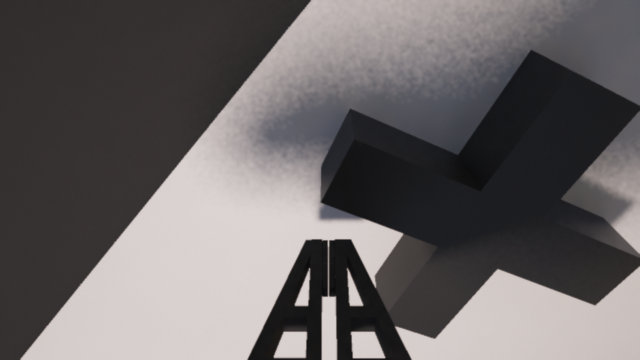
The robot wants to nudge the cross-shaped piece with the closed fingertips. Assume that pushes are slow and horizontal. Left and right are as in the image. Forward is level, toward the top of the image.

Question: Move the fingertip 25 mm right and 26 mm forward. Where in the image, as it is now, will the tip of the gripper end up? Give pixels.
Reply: [423, 170]

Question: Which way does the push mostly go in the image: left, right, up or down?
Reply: right

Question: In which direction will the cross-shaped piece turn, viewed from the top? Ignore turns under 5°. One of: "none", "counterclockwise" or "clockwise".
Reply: clockwise

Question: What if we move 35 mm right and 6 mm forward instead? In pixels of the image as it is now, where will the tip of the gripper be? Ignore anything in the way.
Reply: [448, 228]

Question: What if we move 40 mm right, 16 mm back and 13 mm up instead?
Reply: [463, 316]

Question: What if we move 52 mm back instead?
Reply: [327, 352]
